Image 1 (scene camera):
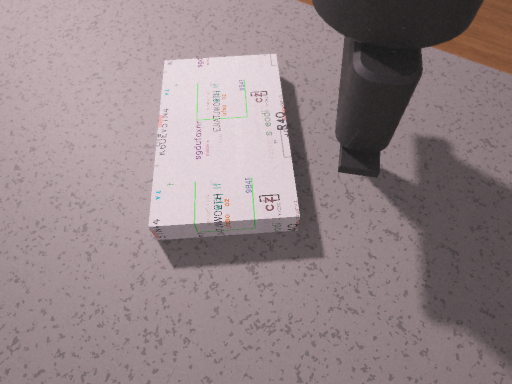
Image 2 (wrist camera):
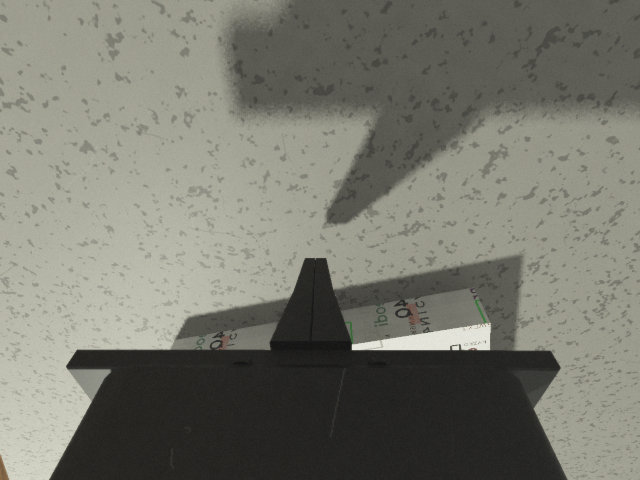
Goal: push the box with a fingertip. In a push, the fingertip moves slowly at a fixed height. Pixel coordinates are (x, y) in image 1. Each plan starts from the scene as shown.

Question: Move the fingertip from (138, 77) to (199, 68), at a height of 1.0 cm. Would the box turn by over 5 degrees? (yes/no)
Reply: yes

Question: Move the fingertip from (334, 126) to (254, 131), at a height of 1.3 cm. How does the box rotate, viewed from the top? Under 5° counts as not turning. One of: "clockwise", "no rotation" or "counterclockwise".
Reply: no rotation

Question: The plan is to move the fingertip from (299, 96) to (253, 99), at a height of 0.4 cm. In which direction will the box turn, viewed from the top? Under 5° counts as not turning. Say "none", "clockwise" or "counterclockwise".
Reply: counterclockwise

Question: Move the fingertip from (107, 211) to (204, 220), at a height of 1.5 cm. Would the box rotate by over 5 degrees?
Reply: Yes.

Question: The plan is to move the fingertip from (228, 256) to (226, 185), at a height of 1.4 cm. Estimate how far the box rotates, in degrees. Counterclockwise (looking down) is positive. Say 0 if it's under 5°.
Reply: 0

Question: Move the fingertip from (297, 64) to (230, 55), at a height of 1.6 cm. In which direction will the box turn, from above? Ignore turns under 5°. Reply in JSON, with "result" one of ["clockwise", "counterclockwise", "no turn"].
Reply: {"result": "counterclockwise"}

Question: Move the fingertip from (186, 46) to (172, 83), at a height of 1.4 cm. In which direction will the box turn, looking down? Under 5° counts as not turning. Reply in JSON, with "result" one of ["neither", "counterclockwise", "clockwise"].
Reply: {"result": "counterclockwise"}

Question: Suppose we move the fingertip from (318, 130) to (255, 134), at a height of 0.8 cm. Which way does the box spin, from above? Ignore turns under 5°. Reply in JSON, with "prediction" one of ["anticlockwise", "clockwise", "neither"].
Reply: {"prediction": "neither"}

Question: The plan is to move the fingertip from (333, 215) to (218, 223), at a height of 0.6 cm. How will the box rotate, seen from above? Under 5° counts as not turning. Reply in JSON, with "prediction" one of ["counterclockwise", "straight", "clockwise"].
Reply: {"prediction": "clockwise"}

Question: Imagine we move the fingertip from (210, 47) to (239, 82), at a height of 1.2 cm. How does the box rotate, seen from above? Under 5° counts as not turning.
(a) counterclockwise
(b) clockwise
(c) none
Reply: b

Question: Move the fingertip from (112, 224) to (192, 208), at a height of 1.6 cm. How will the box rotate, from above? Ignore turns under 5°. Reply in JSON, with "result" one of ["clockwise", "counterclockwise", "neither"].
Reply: {"result": "counterclockwise"}

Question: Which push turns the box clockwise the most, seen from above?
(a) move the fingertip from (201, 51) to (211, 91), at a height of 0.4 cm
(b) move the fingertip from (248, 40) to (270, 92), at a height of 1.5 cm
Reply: (b)
